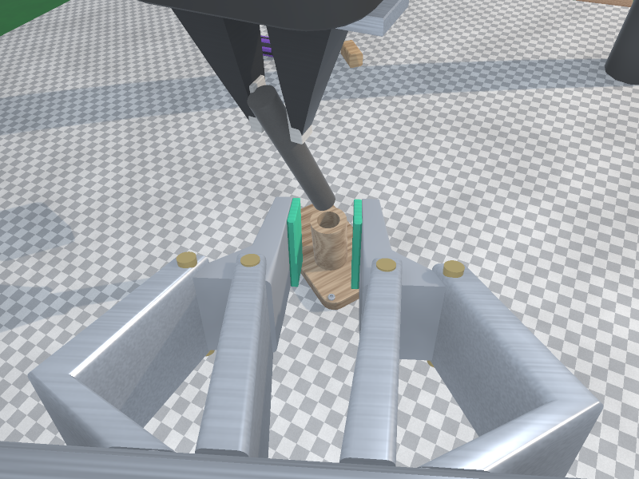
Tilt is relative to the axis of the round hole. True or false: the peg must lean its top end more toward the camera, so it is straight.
False

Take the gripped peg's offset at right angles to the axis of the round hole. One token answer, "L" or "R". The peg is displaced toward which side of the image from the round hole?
L

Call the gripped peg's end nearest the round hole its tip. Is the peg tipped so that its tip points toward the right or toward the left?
Its tip points toward the right.

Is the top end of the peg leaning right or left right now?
Left
